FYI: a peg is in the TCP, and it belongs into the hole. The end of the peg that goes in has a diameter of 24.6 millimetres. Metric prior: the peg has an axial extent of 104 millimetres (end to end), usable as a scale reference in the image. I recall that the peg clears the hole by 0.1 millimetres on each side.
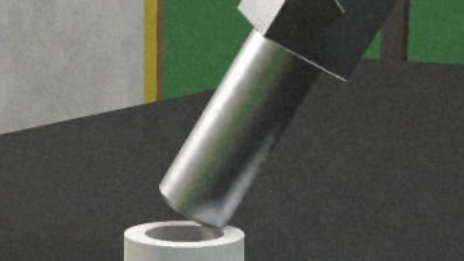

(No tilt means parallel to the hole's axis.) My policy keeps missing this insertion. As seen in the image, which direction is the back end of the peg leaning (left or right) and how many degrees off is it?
Right, 30 degrees
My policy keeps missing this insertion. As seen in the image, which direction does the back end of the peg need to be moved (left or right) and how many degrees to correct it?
Left, 30 degrees
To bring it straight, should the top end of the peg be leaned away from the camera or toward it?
Lean it 4 degrees away from the camera.
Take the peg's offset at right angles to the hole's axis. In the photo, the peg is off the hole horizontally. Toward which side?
The right side
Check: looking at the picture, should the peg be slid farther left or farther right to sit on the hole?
Farther left
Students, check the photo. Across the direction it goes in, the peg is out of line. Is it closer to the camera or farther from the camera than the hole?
Farther
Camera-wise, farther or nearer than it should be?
Farther
